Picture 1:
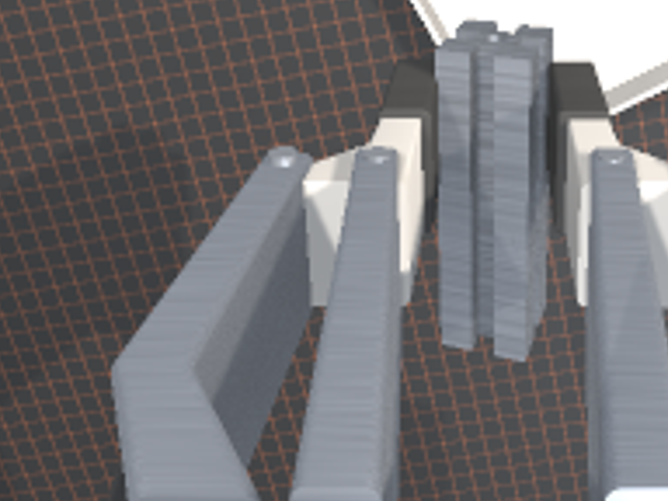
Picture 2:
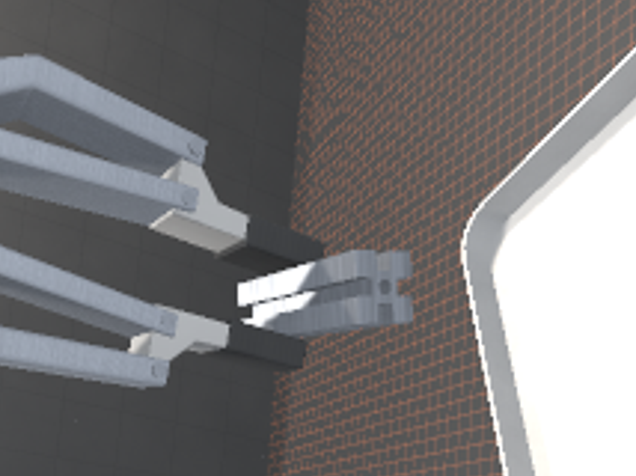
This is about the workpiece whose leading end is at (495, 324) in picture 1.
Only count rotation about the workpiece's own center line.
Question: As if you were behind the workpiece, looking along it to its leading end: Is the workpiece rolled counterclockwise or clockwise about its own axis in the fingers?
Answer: clockwise

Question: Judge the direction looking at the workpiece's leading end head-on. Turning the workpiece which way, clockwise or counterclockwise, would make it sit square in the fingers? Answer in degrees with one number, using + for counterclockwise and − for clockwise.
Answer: -17

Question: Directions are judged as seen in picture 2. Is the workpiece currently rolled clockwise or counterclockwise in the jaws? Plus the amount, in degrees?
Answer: 17° counterclockwise
